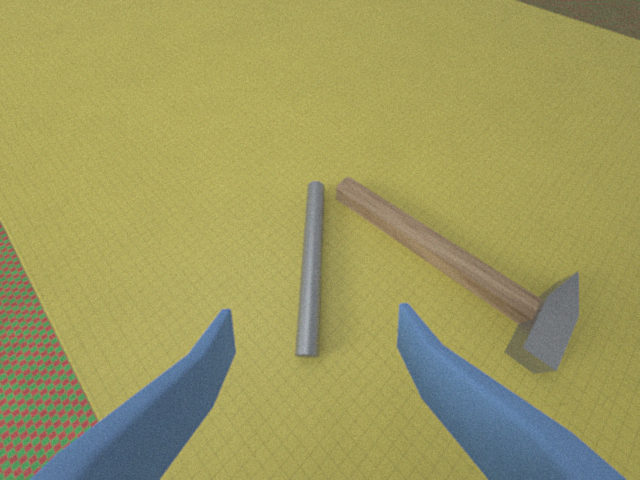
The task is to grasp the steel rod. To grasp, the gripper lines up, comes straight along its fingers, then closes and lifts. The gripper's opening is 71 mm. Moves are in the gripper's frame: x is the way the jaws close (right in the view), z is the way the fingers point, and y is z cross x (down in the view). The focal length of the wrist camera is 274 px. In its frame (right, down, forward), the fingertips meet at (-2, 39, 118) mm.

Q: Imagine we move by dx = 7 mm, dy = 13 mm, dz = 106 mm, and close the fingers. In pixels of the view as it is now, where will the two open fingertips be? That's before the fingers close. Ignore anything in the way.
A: (280, 270) and (367, 267)

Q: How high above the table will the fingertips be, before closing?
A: 9 mm

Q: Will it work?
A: Yes

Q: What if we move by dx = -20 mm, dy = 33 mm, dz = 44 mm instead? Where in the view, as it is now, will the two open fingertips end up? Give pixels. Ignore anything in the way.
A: (226, 339) and (341, 335)

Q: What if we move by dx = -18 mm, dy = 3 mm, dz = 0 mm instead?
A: (193, 339) and (357, 333)

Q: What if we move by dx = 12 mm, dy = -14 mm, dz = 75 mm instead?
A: (279, 250) and (382, 247)

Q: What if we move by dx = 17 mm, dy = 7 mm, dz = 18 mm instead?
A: (279, 323) and (420, 318)
